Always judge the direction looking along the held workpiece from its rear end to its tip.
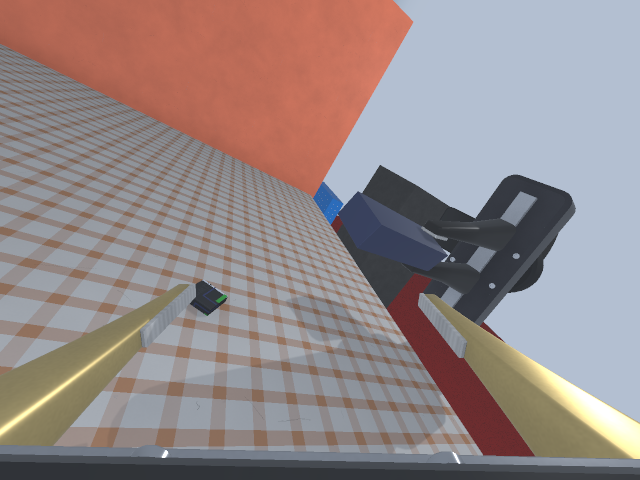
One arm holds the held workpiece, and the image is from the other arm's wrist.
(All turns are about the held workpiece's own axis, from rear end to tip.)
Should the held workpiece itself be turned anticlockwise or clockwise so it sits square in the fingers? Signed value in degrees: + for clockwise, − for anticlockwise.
15
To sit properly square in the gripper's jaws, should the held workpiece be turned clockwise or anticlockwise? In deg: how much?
clockwise, 15 degrees
